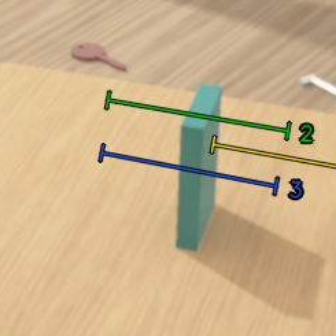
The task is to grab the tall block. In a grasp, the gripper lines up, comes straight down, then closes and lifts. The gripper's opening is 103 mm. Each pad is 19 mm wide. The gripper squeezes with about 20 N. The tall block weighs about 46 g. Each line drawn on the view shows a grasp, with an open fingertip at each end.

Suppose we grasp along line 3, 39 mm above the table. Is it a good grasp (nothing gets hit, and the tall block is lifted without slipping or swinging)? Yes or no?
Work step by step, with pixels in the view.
Open fingertips: [101, 152] and [276, 186]
Way in: clear.
The fingers overlap it by 41 mm from their tips.
Width at the pads: 14 mm
Once gripped, the pads press on it head-on.
Weight: about 46 g
Center of mass: [198, 167], 3 mm horizontally from the middle of where it's gripped
The pads can hold that.
Answer: Yes
